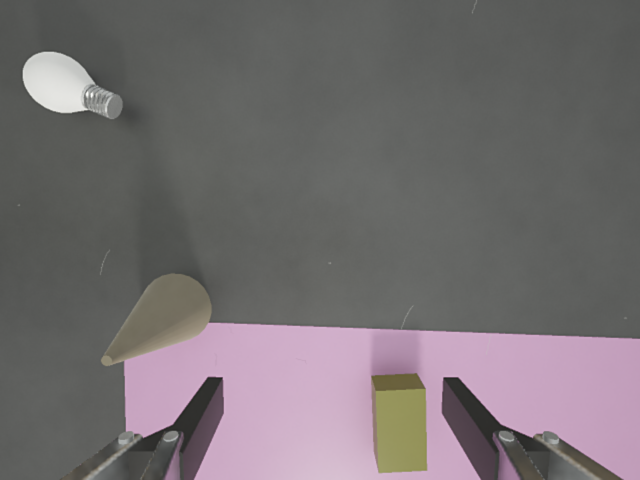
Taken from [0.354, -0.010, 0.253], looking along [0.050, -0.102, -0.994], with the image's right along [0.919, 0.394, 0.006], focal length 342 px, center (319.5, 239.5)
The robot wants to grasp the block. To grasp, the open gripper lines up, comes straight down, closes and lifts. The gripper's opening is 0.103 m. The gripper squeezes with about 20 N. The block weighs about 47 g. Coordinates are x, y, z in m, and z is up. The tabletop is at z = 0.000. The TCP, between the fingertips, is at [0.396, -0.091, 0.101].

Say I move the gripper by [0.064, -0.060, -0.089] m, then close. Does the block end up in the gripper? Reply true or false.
true
